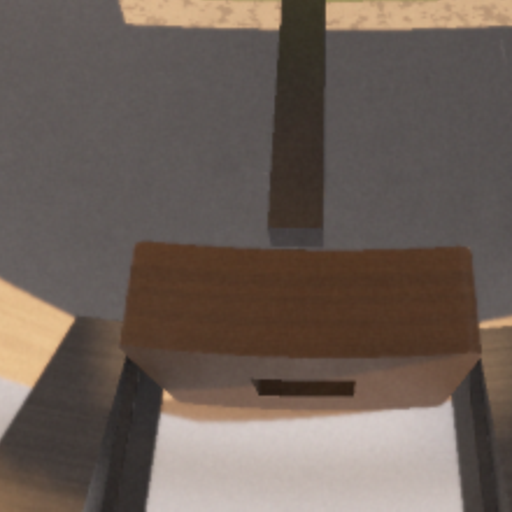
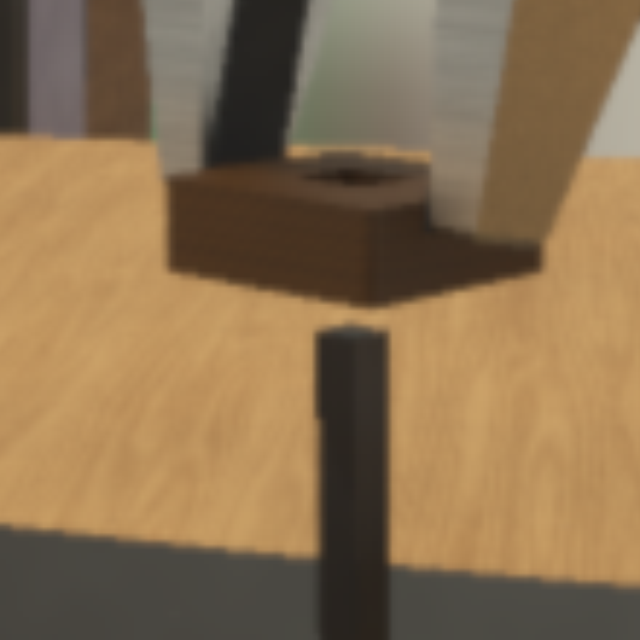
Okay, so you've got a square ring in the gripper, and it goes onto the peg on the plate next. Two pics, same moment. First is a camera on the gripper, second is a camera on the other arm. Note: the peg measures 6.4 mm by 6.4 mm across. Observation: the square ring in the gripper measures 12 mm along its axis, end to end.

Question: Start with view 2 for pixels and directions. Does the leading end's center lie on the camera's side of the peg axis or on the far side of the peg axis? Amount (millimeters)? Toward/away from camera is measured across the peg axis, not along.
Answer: 1.7 mm to the camera's side
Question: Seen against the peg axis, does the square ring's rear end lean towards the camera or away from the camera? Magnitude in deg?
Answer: 0.0°
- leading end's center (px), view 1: [306, 297]
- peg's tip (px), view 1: [296, 237]
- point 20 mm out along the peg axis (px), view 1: [291, 395]
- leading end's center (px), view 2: [355, 272]
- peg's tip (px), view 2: [352, 330]
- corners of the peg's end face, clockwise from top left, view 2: [315, 330], [349, 322], [389, 330], [355, 338]
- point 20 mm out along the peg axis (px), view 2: [353, 167]
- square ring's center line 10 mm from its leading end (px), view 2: [356, 190]
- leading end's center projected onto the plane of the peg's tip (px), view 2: [354, 333]
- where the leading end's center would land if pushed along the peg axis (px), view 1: [307, 241]
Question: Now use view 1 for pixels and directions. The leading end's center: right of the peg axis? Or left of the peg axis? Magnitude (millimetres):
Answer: 1.4 mm right
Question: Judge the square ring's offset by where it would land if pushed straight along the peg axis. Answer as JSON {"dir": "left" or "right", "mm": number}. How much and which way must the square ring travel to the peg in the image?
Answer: {"dir": "left", "mm": 1.4}
